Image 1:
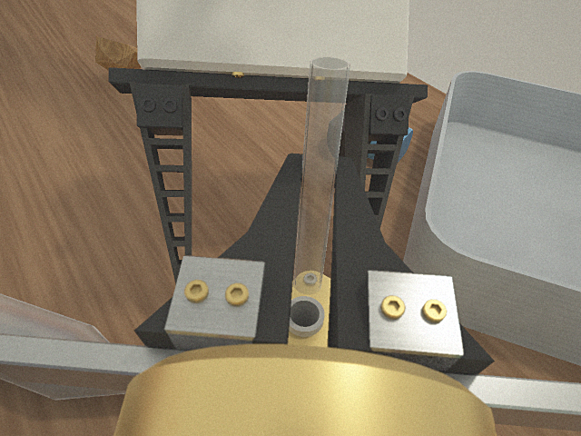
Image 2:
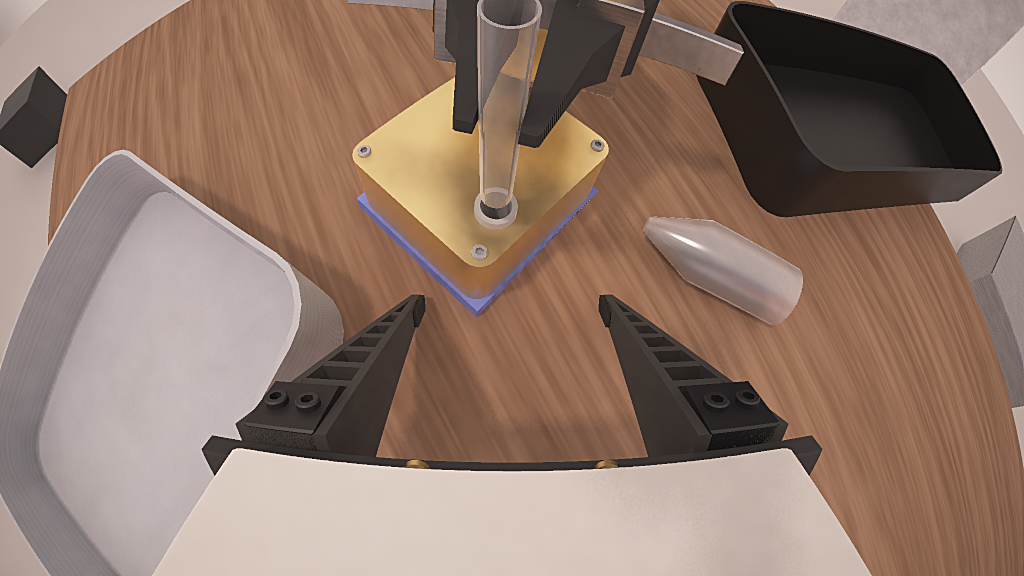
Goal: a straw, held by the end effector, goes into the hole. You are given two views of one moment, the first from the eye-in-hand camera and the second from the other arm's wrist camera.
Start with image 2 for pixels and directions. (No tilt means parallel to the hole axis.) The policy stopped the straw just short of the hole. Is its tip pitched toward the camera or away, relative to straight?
Its tip is pitched away from the camera.

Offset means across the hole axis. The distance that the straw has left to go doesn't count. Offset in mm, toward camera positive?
3.8 mm

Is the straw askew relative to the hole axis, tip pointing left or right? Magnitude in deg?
1° right

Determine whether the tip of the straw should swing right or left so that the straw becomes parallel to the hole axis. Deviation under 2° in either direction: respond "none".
none

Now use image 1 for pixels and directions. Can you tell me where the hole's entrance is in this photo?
(304, 313)

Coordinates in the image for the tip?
(307, 284)

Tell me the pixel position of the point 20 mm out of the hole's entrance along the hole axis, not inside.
(307, 282)

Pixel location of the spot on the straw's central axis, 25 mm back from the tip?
(313, 228)

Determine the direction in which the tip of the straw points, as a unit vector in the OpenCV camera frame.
[-0.05, 0.80, 0.60]

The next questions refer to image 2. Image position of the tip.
(496, 193)

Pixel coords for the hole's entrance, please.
(496, 205)

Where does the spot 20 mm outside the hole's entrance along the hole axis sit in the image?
(500, 170)

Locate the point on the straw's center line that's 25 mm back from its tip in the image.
(498, 155)

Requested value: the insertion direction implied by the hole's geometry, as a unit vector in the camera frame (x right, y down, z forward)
[-0.10, 0.35, 0.93]

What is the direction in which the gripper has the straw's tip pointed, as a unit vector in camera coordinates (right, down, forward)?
[-0.06, 0.18, 0.98]

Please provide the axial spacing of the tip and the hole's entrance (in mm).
13.3

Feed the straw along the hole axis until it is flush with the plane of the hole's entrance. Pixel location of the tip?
(493, 214)

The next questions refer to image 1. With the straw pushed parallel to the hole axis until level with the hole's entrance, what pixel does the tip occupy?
(305, 304)

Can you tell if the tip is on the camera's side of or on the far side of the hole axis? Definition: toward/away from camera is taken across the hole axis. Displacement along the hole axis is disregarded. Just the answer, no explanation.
far side

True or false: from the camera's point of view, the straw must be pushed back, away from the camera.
False
